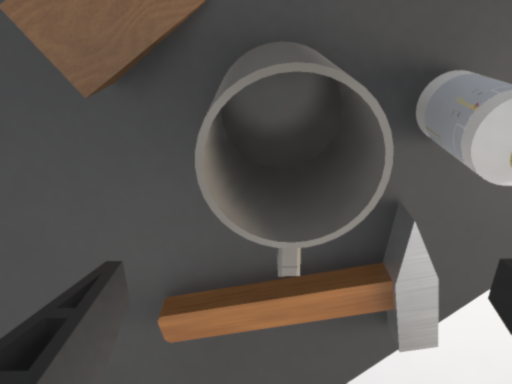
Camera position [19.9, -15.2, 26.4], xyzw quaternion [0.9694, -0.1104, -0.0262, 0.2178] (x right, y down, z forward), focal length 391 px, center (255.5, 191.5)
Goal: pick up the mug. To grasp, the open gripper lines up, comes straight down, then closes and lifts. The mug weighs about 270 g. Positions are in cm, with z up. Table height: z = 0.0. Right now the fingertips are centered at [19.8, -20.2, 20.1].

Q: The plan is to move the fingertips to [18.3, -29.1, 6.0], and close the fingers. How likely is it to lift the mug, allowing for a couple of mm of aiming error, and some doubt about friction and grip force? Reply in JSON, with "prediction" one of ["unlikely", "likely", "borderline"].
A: {"prediction": "likely"}

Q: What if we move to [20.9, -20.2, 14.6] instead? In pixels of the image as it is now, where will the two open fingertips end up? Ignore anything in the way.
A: [209, 166] and [434, 165]
